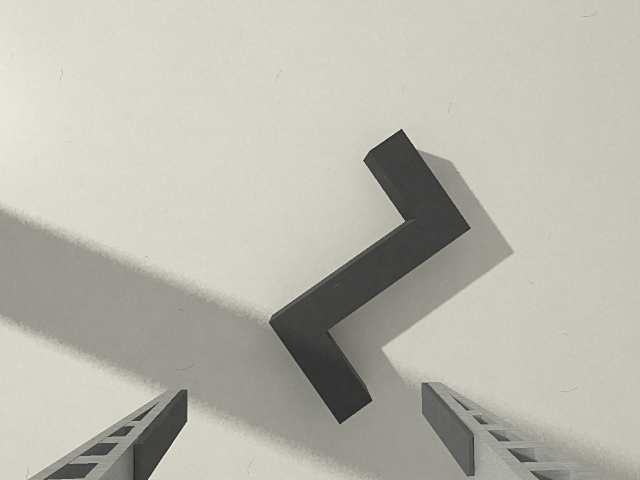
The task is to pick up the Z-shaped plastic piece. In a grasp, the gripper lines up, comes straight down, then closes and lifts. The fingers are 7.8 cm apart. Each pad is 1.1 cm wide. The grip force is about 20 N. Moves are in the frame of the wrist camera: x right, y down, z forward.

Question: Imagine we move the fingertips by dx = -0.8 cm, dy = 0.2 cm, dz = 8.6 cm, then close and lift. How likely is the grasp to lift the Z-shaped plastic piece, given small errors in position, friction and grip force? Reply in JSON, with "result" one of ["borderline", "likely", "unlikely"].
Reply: {"result": "borderline"}

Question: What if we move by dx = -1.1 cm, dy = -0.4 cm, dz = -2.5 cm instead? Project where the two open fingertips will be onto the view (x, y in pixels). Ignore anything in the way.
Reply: [114, 429] and [403, 419]

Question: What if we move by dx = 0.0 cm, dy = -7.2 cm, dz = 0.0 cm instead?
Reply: [187, 186] and [421, 184]

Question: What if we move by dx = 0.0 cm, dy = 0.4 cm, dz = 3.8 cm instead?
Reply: [217, 377] and [399, 372]
